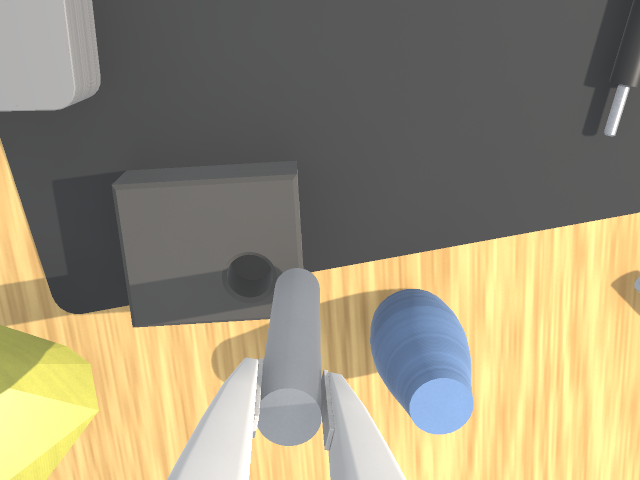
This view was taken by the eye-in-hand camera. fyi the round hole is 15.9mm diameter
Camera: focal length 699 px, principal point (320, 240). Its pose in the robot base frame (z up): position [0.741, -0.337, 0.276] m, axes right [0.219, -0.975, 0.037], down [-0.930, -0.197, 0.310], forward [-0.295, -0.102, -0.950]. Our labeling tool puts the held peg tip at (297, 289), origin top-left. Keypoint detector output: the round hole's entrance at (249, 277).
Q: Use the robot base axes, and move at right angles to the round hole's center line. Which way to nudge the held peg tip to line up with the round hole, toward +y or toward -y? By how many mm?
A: +y, 16.1 mm

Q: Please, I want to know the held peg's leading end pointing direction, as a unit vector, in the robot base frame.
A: [0.00, -0.03, -1.00]

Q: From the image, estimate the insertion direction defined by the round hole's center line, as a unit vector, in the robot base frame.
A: [0.00, 0.00, -1.00]

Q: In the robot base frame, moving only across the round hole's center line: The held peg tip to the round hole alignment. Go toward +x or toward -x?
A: -x

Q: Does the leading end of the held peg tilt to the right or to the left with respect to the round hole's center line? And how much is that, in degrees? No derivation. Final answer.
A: right, 2°
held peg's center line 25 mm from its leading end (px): (295, 320)
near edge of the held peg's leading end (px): (299, 268)
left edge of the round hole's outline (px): (226, 276)
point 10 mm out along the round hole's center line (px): (247, 288)

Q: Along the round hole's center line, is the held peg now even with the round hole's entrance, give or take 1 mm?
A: no
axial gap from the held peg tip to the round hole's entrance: 9.6 mm
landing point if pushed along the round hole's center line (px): (297, 278)
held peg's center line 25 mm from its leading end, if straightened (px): (297, 320)
